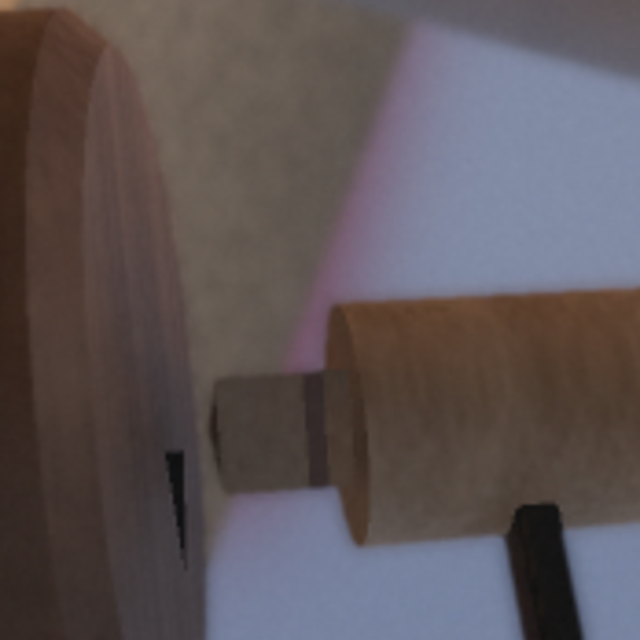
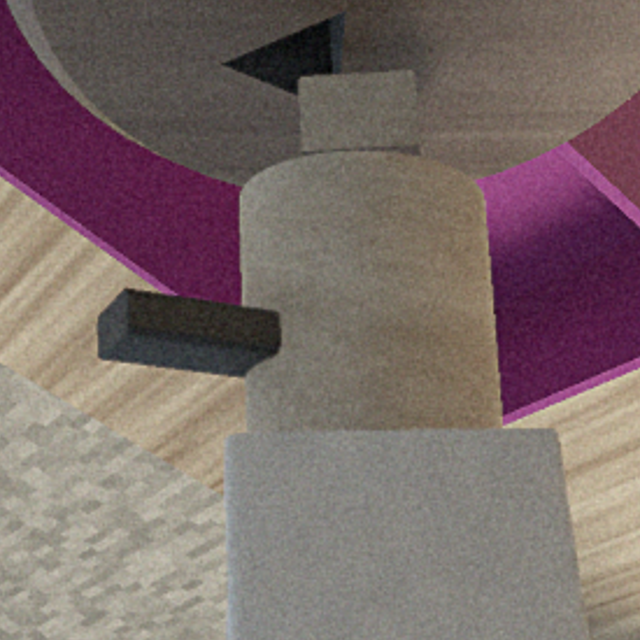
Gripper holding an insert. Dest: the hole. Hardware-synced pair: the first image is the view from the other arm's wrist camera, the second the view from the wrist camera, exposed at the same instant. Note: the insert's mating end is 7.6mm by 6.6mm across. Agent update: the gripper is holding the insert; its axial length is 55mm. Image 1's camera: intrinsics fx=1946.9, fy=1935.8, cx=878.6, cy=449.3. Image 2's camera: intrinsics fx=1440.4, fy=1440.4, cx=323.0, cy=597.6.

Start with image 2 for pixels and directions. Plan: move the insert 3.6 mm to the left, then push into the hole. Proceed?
No. Tilt the insert's back end 12° nearer to the camera, pivoting on its tip. Twist it 24° anticlockwise, as seen from its back end. Then make that move, and guide it straight in.
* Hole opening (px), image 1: [178, 493]
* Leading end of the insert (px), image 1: [214, 434]
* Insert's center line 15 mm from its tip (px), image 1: [451, 417]
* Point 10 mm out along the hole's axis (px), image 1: [342, 479]
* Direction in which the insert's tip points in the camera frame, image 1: [-0.90, 0.08, -0.42]
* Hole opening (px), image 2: [301, 63]
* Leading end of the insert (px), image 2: [357, 90]
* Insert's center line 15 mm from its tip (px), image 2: [368, 303]
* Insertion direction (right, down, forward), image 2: [-0.06, -0.92, 0.38]
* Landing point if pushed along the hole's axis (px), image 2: [354, 61]
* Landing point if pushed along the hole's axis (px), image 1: [173, 437]
